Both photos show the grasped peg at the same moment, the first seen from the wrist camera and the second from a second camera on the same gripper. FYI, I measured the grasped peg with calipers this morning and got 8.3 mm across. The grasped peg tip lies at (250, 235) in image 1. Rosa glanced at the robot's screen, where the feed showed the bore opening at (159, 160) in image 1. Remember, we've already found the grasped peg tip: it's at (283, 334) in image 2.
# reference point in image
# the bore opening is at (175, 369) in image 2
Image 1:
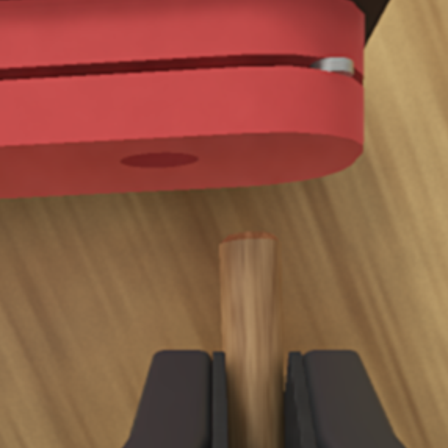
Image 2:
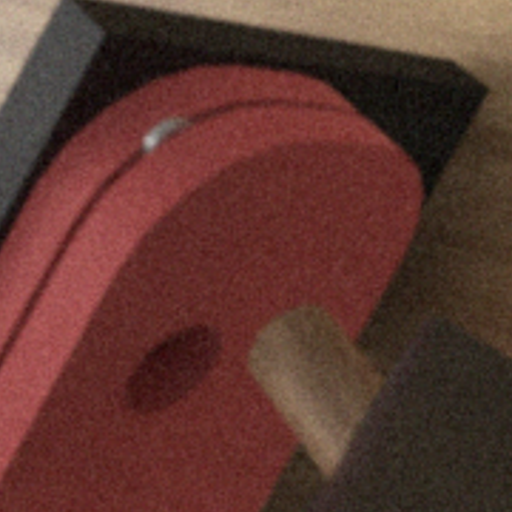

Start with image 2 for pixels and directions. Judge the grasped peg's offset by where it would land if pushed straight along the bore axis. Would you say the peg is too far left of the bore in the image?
No

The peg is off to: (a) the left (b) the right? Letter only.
b

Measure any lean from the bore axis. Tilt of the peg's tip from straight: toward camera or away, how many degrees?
Away, 4°

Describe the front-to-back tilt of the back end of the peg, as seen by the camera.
Leaning toward the camera

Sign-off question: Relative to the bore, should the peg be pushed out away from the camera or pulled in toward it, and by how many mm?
Out away from the camera, 7 mm

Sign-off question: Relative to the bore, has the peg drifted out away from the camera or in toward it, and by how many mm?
In toward the camera, 7 mm

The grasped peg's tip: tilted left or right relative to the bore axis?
Right

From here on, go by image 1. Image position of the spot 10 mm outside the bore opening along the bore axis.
(163, 238)

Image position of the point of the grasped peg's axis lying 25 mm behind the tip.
(254, 420)

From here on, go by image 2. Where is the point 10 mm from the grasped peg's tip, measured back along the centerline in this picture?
(338, 403)

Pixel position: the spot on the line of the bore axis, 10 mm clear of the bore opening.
(228, 435)

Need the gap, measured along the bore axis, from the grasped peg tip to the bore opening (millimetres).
10 mm

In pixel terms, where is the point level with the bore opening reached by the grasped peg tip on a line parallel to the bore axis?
(226, 270)

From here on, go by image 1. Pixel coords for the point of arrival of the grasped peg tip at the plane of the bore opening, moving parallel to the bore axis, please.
(247, 155)
